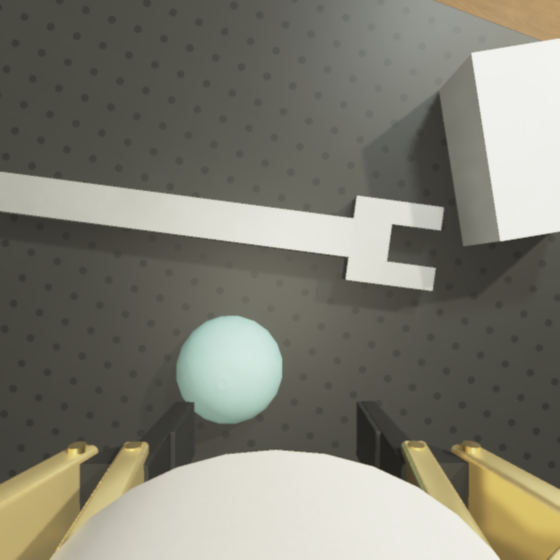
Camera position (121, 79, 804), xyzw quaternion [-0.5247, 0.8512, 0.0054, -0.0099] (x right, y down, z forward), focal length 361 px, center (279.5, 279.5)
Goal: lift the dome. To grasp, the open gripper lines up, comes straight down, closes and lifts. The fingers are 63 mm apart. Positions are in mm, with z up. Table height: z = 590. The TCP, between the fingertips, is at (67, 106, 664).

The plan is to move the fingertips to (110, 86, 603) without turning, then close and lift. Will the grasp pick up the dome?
No

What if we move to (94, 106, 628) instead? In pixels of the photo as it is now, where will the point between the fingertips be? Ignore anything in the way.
(250, 347)

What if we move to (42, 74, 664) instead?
(376, 445)

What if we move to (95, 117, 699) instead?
(198, 409)

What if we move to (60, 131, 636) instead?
(234, 438)

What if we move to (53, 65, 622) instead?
(361, 380)

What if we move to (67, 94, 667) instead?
(303, 418)

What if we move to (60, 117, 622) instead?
(263, 414)

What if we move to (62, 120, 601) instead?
(256, 397)
